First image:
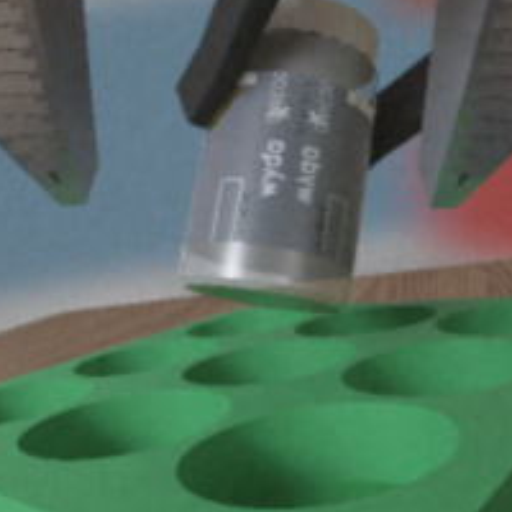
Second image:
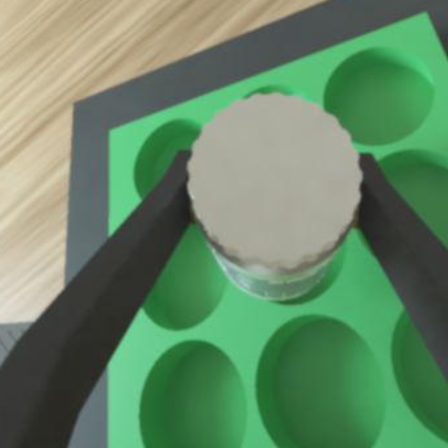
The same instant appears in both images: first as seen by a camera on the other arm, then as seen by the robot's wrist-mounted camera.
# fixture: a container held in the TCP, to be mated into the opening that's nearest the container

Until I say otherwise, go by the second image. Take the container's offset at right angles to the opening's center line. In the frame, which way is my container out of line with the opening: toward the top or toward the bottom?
bottom
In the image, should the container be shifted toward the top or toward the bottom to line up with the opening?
Toward the top
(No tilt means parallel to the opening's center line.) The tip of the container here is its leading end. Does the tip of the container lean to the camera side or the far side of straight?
It leans to the far side, by 20°.
